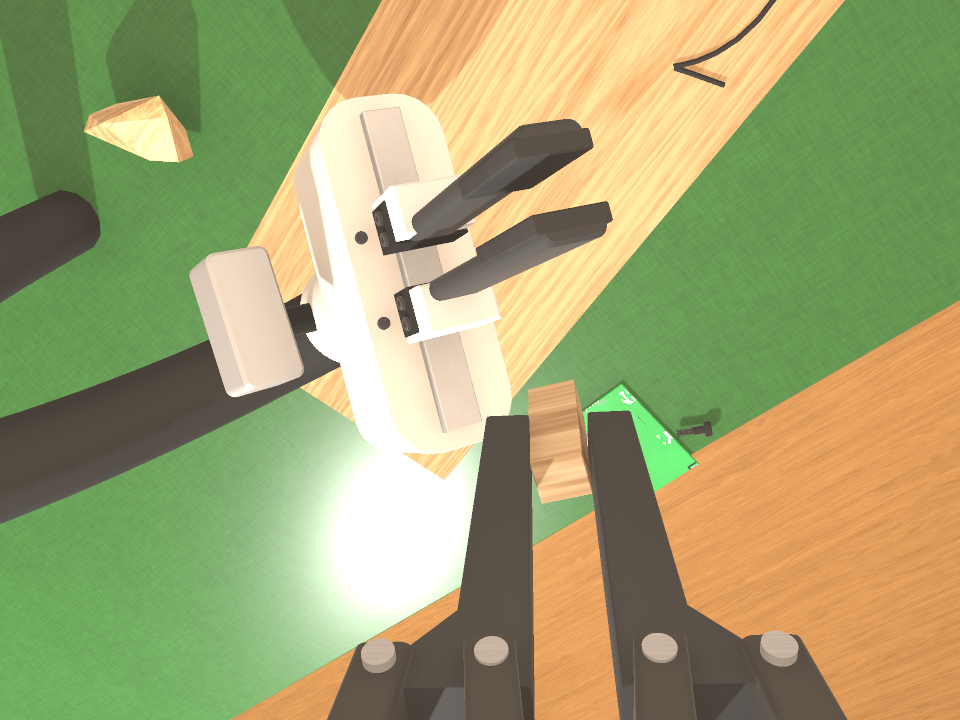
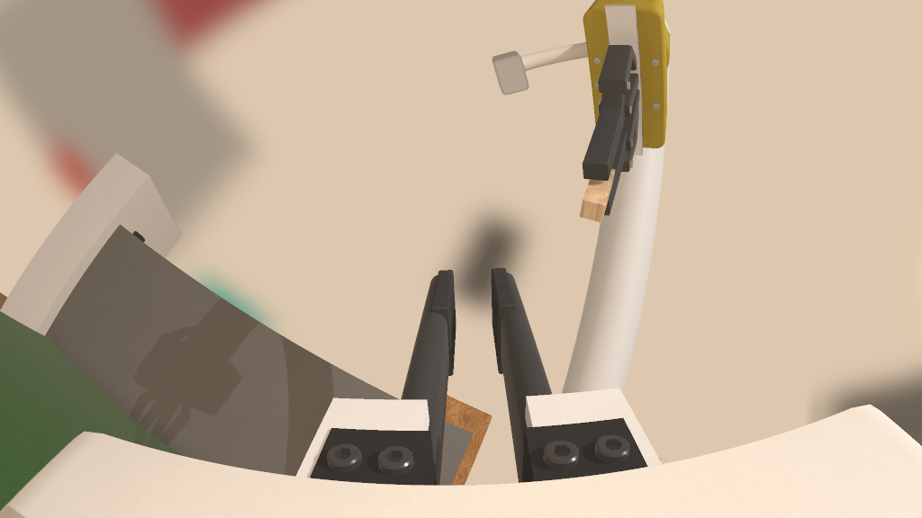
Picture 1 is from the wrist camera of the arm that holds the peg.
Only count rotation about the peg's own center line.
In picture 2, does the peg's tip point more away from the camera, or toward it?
Toward
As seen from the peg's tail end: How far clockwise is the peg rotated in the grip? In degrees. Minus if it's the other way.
-11.7
